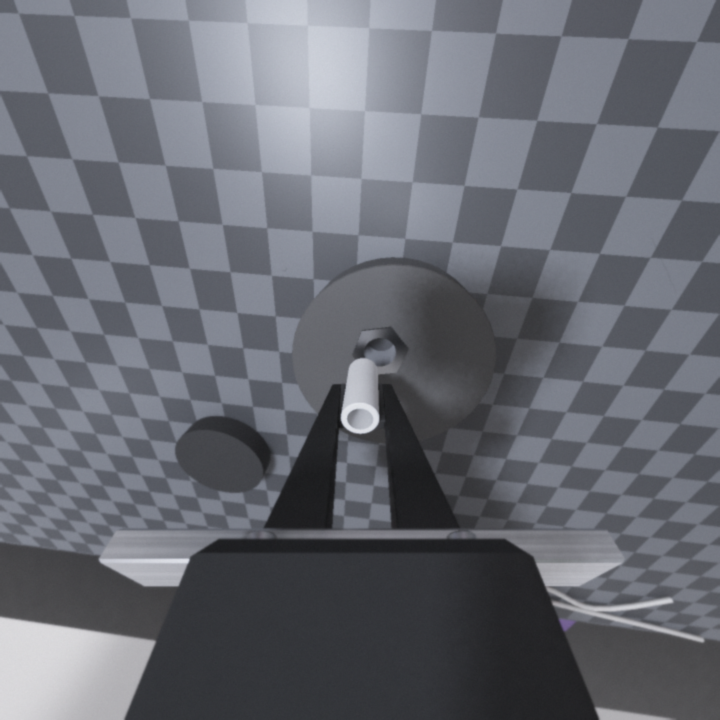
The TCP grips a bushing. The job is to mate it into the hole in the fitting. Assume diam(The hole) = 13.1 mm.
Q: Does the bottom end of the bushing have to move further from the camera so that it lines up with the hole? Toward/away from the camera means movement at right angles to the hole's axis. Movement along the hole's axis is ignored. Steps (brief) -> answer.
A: Tip at (363, 371), hole at (379, 352)
Gap along the axis ≈ 7.7 mm
Pushed straight in, it lands at (364, 362)
Its miss has a component of 11.5 px further from the camera
Scale that way ≈ 2.13 px/mm
Offset = 11.5 / 2.13 = 5.4 mm
Answer: no

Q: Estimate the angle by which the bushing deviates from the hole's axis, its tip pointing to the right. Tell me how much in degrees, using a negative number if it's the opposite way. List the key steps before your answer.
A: Tip at (363, 371)
30 mm back along its center line: (360, 418)
If it were straight, that would be at (354, 420)
The difference has a component of 5.1 px to the right
At about 3.28 px/mm, that's 5.1 / 3.28 = 1.6 mm
Its back end leans asin(1.6 / 30) = 3° that way, so its tip points to the left
Answer: -3

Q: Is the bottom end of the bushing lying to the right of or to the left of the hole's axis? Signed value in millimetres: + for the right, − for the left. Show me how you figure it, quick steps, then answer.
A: Tip at (363, 371), hole at (379, 352)
Gap along the axis ≈ 7.7 mm
Pushed straight in, it lands at (364, 362)
Its miss has a component of 13.7 px to the left
Scale that way ≈ 2.39 px/mm
Offset = 13.7 / 2.39 = 5.7 mm
Answer: -5.7

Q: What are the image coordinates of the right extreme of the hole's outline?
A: (395, 354)

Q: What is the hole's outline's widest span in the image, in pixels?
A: 32 px

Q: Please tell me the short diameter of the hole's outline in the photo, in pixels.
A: 28 px

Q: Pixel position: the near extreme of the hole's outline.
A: (381, 338)

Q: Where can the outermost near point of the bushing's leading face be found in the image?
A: (364, 358)

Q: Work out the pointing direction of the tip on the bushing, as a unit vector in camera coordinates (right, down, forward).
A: [0.04, -0.47, 0.88]

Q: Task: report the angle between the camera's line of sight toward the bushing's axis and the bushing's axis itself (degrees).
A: 28°

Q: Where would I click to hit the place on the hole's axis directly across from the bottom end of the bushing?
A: (379, 361)
